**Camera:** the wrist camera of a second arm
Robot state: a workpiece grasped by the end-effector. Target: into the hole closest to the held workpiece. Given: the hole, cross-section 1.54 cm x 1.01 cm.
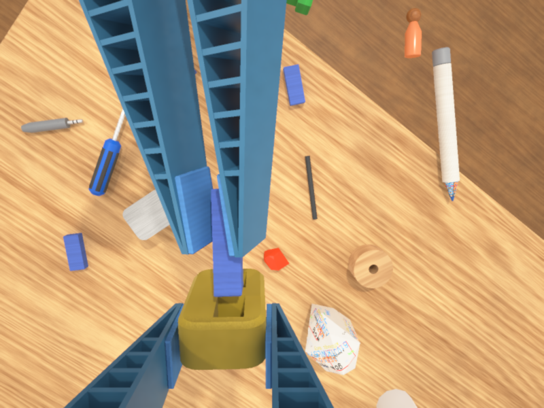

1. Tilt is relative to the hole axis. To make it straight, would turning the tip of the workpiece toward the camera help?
No
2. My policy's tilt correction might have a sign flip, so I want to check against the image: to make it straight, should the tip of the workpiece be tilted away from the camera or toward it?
The tip should be tilted away from the camera.
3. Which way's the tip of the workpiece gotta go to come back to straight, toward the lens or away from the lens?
Away
